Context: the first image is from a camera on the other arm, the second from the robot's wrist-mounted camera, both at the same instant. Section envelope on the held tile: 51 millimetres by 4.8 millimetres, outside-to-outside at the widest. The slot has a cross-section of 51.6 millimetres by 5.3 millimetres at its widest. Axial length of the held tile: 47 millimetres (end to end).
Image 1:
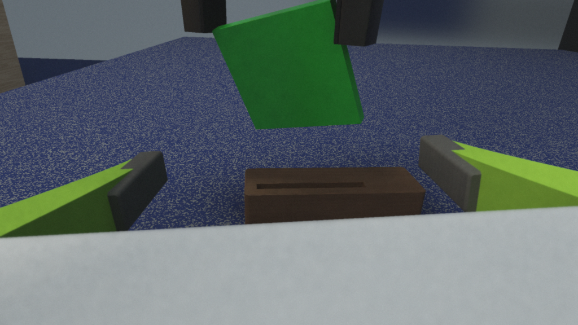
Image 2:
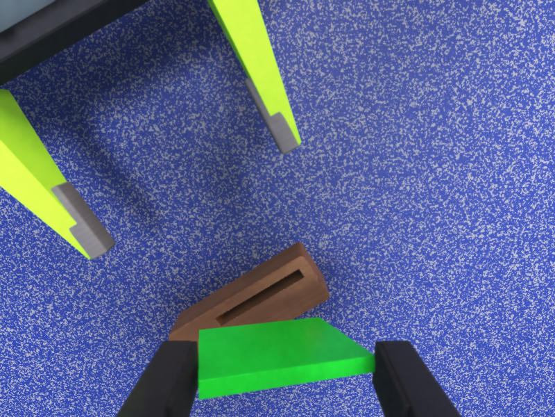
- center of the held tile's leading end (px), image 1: [306, 124]
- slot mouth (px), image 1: [311, 185]
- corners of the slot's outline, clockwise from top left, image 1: [256, 183], [363, 181], [366, 186], [256, 188]
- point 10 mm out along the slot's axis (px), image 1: [312, 165]
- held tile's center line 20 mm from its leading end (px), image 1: [291, 82]
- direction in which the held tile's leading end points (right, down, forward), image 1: [0.32, 0.78, 0.54]
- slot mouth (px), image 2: [258, 298]
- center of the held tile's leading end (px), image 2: [261, 328]
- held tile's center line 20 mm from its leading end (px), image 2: [272, 344]
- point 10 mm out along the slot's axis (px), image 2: [257, 309]
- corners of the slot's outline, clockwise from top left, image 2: [214, 318], [298, 269], [304, 277], [220, 326]
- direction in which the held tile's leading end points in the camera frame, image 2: [-0.24, 0.08, 0.97]
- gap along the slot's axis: 30.4 mm
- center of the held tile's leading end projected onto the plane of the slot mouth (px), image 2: [264, 292]
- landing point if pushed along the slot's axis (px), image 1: [302, 186]
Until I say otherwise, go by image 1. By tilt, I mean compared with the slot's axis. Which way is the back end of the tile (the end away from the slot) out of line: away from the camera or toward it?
Toward it
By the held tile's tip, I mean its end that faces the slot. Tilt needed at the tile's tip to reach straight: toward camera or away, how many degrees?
Toward, 12.3°
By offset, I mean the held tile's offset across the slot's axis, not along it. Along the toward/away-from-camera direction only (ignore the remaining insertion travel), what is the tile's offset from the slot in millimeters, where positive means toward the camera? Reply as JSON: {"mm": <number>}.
{"mm": 1.8}
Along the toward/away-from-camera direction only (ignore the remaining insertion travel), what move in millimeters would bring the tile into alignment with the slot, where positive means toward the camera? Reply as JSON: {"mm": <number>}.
{"mm": -1.8}
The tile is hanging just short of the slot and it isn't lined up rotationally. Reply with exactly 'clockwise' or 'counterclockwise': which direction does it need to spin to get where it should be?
counterclockwise
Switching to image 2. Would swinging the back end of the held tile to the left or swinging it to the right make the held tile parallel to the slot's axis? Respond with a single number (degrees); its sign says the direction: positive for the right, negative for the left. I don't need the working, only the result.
-11.7
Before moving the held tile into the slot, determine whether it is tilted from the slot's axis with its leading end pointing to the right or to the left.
left
